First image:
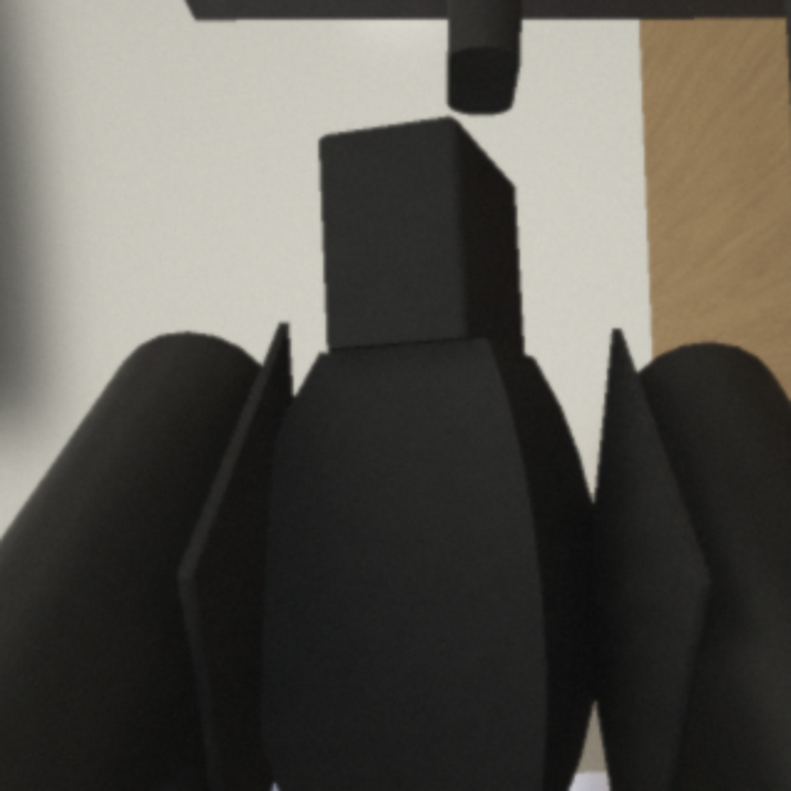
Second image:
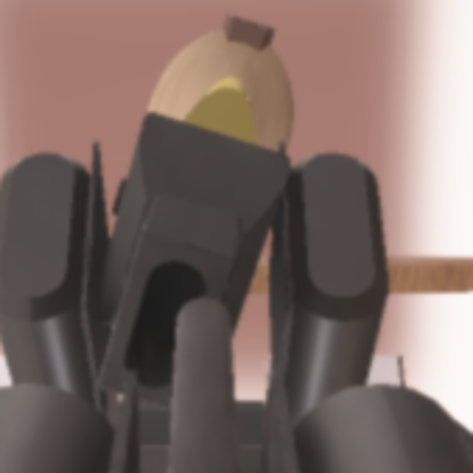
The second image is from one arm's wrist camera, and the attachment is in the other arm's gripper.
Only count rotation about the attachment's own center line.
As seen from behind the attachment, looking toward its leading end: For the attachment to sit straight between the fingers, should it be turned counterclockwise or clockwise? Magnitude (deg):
17 degrees clockwise
